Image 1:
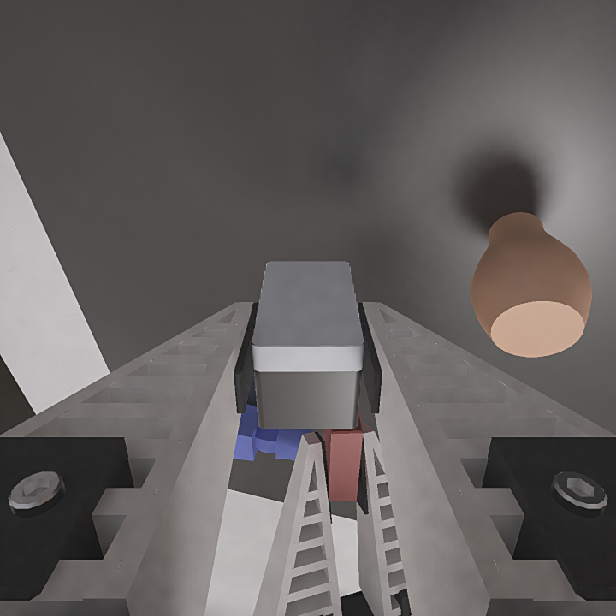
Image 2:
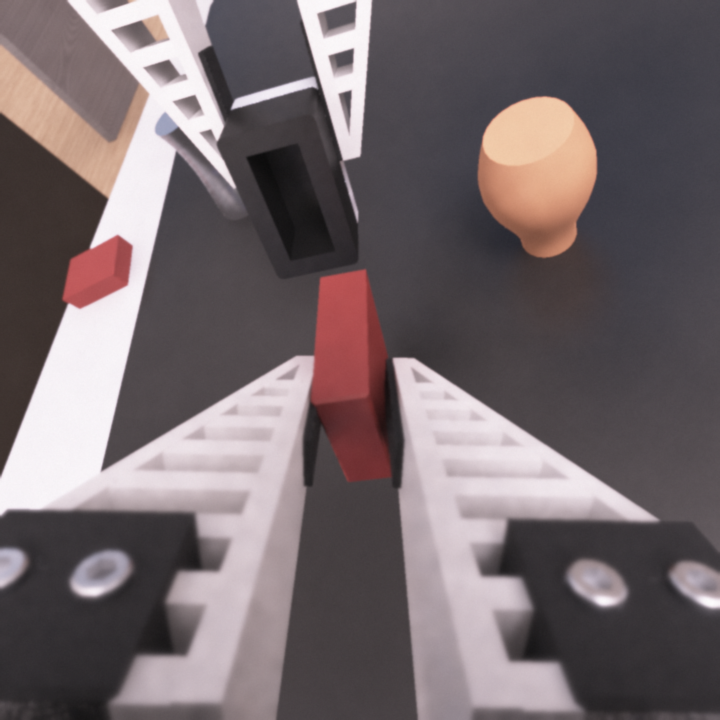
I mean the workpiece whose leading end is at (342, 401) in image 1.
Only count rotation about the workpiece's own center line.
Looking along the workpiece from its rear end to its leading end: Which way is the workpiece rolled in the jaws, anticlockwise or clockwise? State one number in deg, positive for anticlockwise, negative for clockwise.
+13
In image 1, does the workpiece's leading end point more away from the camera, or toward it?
toward
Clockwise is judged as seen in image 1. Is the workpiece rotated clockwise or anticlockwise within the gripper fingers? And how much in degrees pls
13° clockwise
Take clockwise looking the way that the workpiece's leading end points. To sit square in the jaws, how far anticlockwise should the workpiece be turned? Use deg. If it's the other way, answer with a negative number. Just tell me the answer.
-13
